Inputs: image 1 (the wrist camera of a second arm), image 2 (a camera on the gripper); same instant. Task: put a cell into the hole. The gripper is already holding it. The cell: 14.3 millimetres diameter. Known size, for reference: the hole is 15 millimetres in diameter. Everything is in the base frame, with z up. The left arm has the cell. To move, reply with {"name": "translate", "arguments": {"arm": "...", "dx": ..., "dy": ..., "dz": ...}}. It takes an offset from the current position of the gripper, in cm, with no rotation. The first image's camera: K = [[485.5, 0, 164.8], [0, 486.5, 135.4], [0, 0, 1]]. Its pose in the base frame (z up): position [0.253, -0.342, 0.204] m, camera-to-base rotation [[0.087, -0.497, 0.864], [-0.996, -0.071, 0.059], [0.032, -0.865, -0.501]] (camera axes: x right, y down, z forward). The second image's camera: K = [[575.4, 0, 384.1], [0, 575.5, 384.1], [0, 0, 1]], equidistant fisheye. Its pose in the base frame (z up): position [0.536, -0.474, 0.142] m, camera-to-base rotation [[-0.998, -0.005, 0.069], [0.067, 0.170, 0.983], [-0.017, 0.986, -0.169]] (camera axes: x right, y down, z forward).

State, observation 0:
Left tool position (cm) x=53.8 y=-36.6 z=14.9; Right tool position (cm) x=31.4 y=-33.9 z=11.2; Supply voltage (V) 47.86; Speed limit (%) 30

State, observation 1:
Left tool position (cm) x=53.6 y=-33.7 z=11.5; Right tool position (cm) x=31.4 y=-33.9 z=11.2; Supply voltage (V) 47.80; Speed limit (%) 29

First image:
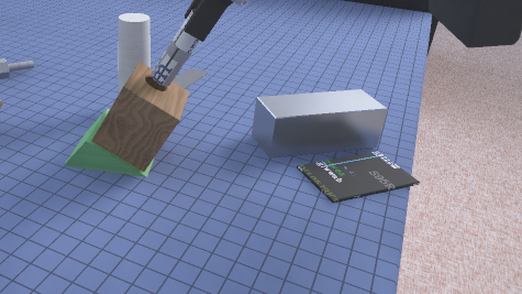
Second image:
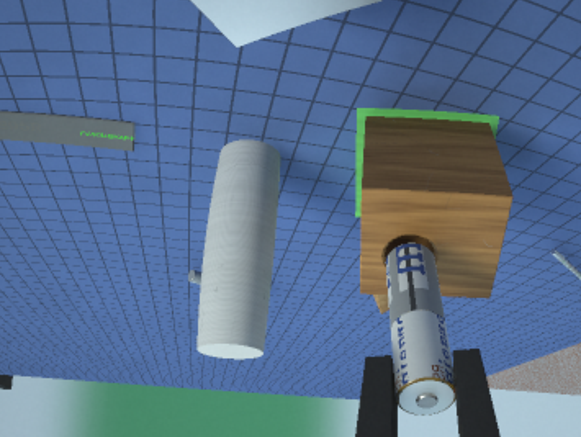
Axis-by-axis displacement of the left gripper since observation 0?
x=-0.2 y=2.9 z=-3.4
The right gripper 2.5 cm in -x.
{"name": "translate", "arguments": {"arm": "right", "dx": -2.5, "dy": 0.0, "dz": 0.0}}
